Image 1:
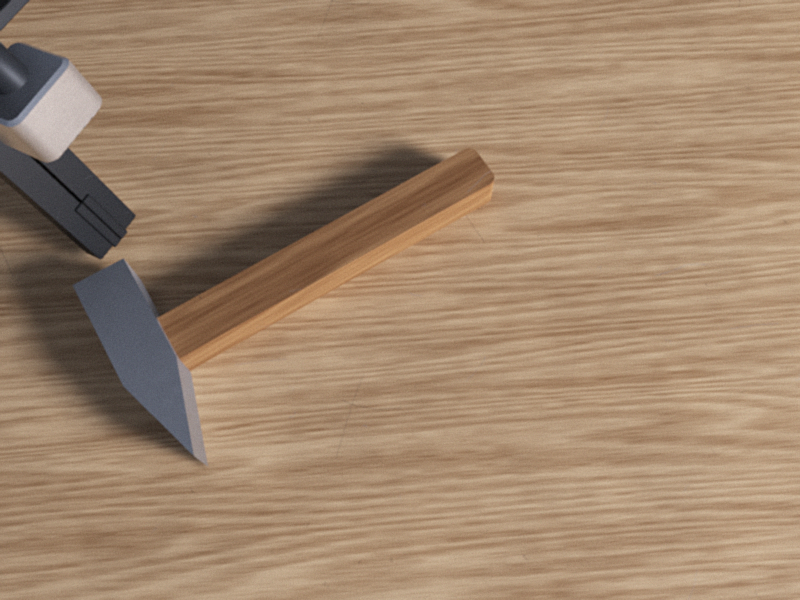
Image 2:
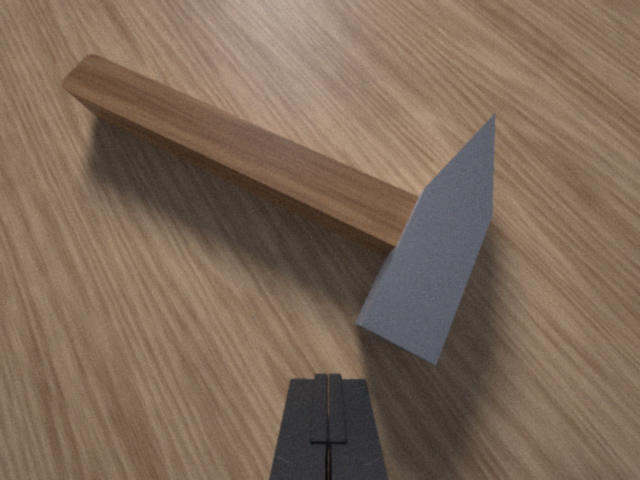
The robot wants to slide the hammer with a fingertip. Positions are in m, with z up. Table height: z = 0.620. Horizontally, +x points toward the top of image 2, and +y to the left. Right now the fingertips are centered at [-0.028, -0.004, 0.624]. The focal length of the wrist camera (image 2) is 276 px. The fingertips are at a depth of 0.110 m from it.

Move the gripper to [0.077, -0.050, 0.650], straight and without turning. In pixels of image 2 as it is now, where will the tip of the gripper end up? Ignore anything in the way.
[439, 120]

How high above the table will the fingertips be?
0.030 m

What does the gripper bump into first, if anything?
The hammer

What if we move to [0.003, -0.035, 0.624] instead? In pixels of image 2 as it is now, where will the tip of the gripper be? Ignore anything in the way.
[401, 309]

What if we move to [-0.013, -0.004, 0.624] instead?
[327, 349]
